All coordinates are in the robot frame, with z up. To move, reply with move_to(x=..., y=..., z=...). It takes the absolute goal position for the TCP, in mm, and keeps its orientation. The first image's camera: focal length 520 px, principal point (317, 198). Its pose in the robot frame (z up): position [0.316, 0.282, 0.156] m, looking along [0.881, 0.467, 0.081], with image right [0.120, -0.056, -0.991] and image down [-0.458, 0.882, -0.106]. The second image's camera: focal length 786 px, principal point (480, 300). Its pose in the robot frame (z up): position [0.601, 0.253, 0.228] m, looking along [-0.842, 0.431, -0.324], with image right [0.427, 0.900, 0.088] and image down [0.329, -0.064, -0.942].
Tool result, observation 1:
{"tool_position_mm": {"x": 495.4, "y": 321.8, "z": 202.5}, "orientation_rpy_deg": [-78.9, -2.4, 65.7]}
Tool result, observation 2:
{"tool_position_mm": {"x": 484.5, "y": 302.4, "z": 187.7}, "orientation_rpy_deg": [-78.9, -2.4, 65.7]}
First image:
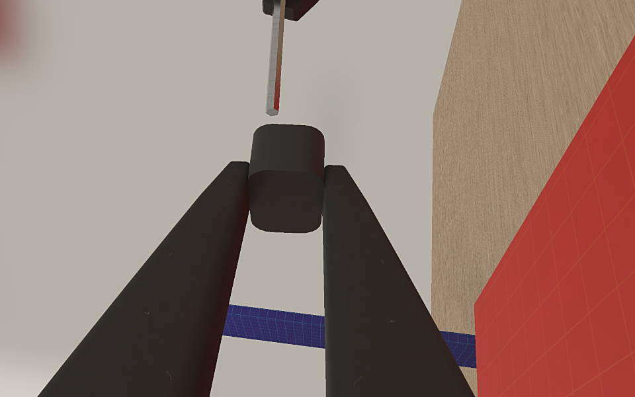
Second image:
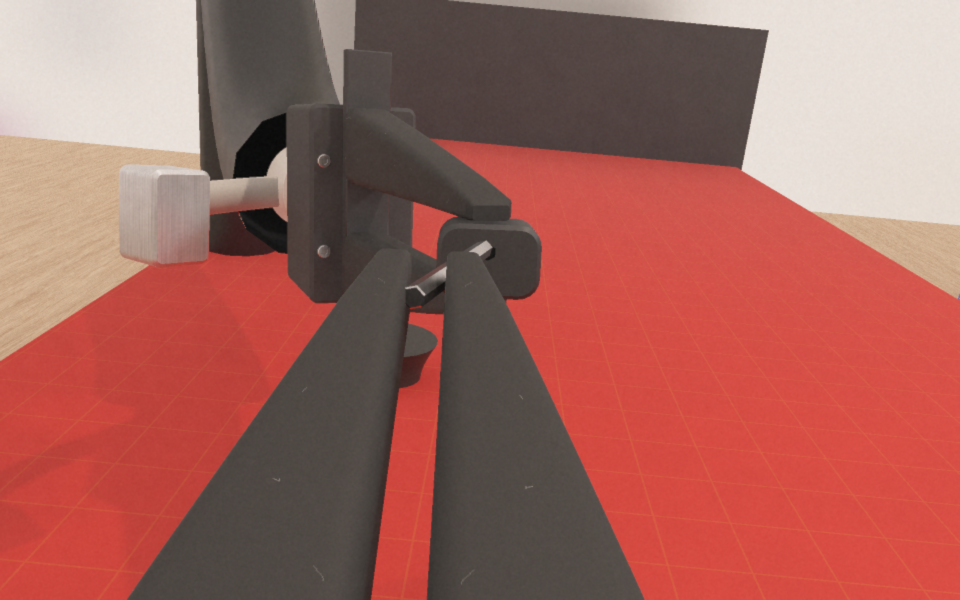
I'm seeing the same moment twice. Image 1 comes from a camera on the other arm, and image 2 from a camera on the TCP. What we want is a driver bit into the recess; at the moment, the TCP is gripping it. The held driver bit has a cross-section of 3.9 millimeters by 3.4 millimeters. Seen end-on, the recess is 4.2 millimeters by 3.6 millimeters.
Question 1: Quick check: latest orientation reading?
[-78.9, -2.4, 65.7]
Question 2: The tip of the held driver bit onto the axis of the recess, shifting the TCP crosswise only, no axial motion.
move_to(x=485.5, y=303.7, z=184.8)
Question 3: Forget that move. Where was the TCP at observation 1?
{"x": 495.4, "y": 321.8, "z": 202.5}
